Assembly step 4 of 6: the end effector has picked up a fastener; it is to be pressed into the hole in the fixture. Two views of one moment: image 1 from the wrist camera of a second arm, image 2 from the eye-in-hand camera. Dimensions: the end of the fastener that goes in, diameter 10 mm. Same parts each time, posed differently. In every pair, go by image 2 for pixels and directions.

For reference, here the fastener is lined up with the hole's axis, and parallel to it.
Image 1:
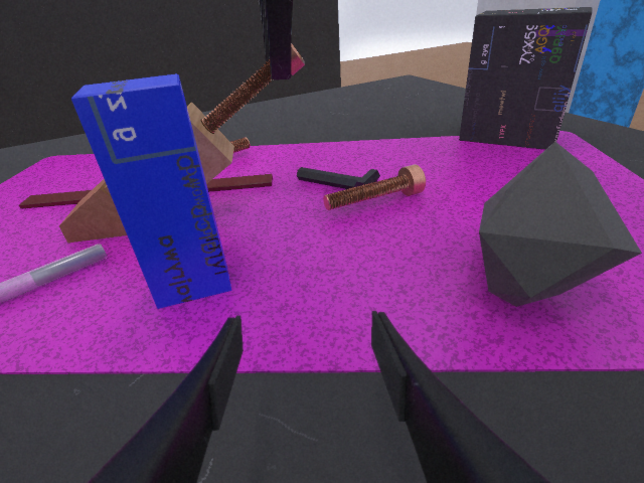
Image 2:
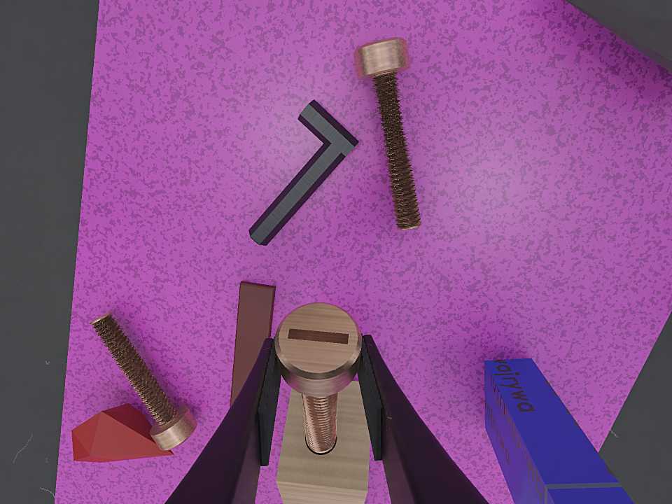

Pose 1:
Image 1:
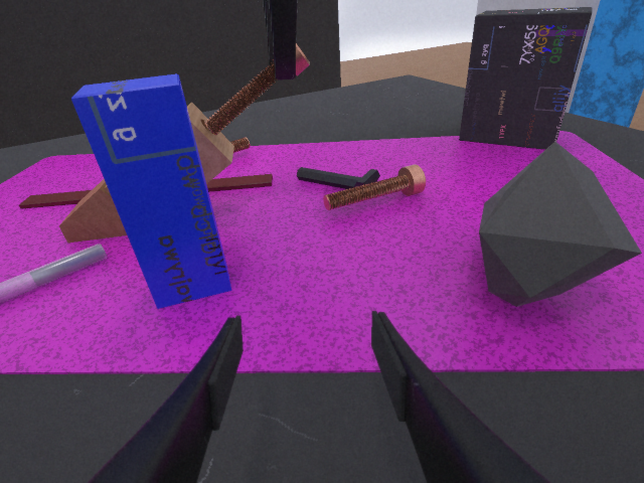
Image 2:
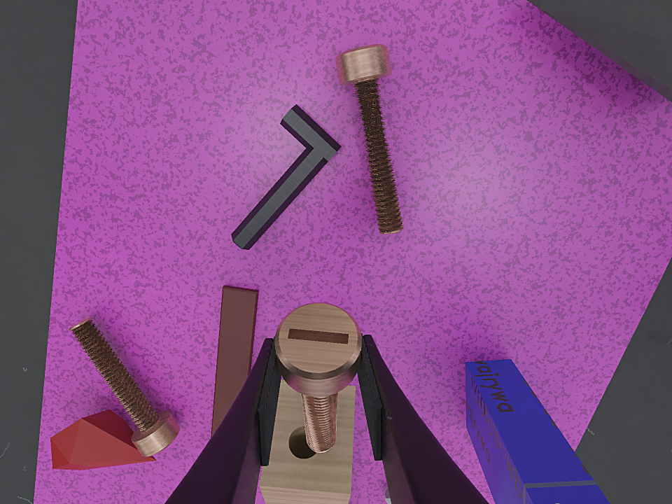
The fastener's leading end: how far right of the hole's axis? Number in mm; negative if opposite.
5

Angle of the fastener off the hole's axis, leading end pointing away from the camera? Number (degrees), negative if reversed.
0

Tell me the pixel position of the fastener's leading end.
(321, 438)

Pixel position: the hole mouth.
(304, 442)
